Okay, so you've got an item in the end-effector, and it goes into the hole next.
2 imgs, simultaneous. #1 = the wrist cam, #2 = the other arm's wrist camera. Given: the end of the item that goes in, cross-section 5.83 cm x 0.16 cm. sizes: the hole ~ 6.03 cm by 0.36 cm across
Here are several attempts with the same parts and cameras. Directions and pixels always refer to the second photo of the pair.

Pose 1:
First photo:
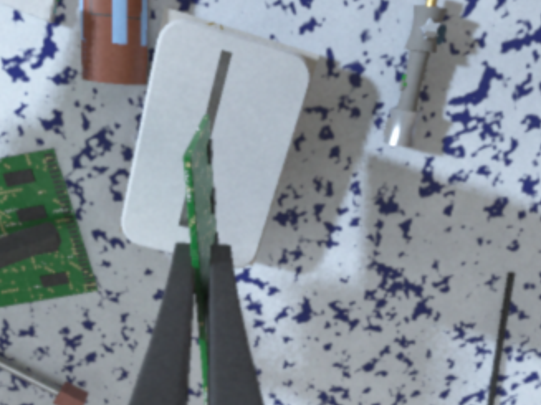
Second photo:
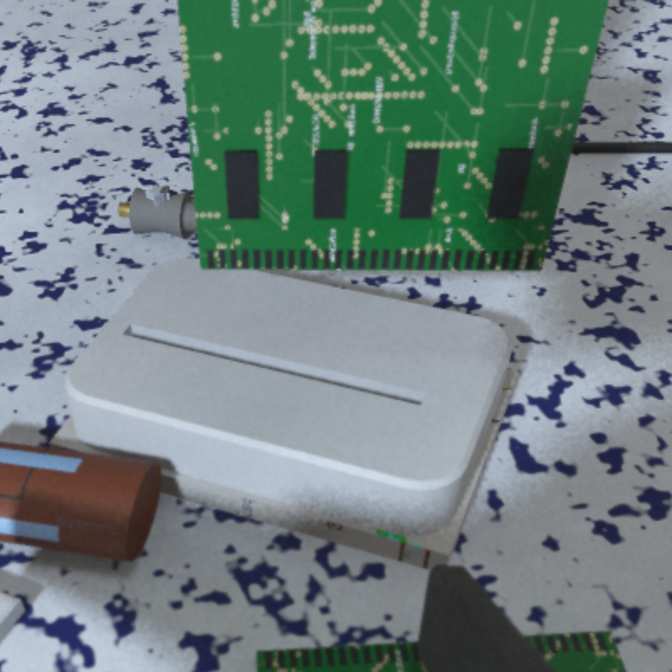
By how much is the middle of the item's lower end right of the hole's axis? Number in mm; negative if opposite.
17.3

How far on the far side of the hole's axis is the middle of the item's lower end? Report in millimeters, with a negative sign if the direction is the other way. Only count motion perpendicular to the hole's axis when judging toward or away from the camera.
2.7

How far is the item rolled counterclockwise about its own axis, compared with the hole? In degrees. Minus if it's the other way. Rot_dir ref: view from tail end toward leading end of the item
18
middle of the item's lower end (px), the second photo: [367, 268]
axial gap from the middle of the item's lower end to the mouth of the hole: 18.0 mm

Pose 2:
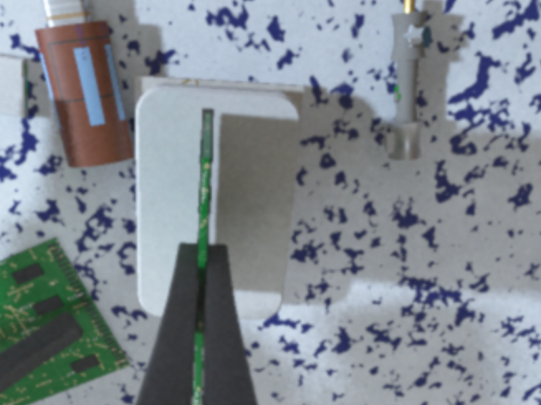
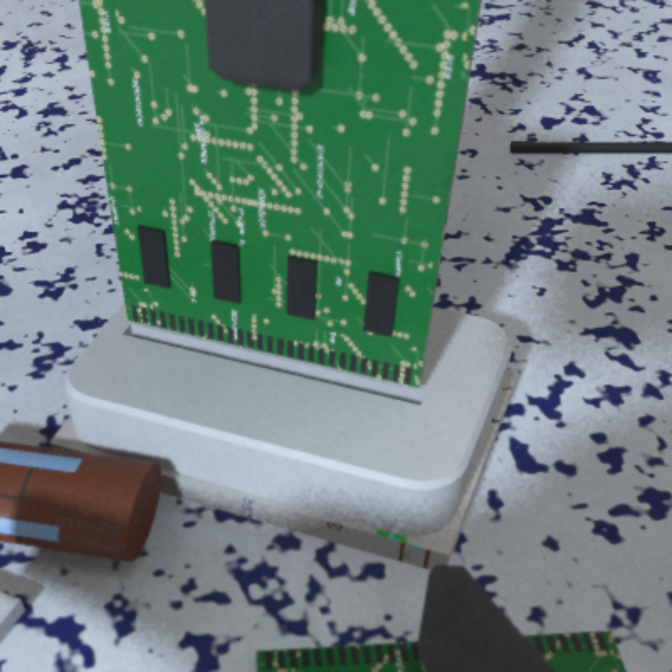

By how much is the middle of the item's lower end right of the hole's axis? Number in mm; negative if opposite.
0.0

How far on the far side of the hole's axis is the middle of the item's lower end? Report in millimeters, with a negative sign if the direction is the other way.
0.0

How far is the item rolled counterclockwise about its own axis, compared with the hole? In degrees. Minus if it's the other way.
0
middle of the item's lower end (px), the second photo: [267, 350]
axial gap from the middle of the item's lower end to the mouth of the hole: 2.6 mm
